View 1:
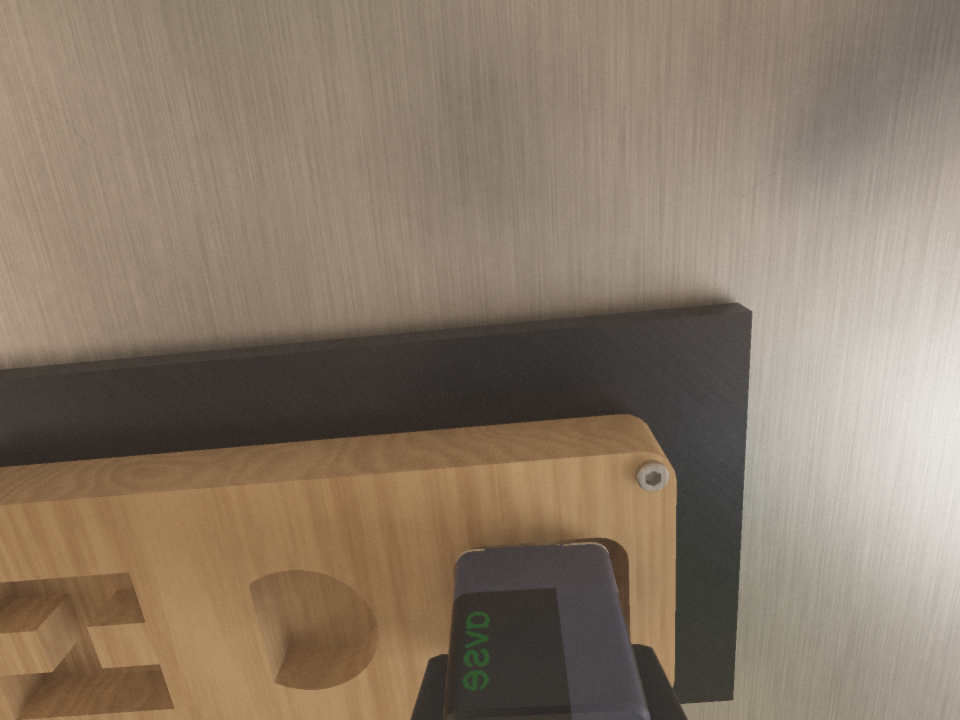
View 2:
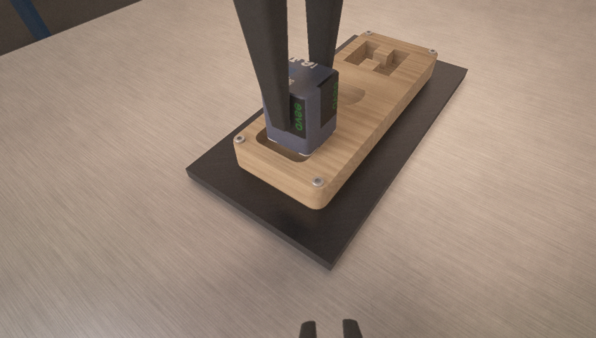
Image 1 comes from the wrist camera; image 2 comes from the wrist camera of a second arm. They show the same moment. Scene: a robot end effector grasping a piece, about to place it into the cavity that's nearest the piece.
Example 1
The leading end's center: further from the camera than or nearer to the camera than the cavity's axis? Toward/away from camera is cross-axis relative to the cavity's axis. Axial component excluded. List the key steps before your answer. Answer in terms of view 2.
View 2: leading end at (302, 133), cavity at (294, 133)
View 1: leading end at (535, 603), cavity at (544, 614)
Let g be the gap along the axis, d the offset away from view 2's camera, and s the offset to the right in view 2
s ≈ 4.7 mm
In view 2 it looks 0.1 mm out along the axis: 0.74 g + 0.68 d - 0.01 s = 0.1
In view 1 it looks -1.7 mm across the axis (right is positive): -0.82 d - 0.57 s = -1.7
Solving: g = 1.3 mm, d = -1.2 mm
Answer: Nearer
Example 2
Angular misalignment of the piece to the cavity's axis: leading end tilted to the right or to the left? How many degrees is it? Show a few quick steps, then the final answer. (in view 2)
Leading end at (302, 133)
30 mm back along its center line: (300, 93)
If it were straight, that would be at (301, 94)
The difference has a component of 1.1 px to the left
At about 1.73 px/mm, that's 1.1 / 1.73 = 0.6 mm
Its rear end leans asin(0.6 / 30) = 1° that way, so its leading end points to the right
Answer: 1° right
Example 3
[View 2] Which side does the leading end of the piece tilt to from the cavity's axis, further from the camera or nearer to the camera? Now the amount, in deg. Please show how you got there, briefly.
If it were straight, the piece would be seen about 47° from end-on
It's seen about 50° from end-on
Its rear end leans 50 - 47 = 3° further from the camera, so its leading end points nearer to the camera
Answer: 3° nearer
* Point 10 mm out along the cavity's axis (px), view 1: (548, 646)
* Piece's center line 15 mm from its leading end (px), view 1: (539, 656)
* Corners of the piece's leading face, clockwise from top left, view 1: (458, 550), (604, 541), (607, 652), (473, 659)
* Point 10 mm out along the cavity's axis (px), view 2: (294, 121)
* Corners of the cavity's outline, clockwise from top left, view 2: (251, 138), (289, 106), (337, 128), (301, 165)
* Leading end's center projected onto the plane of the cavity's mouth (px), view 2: (302, 134)
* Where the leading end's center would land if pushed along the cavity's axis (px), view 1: (535, 599)
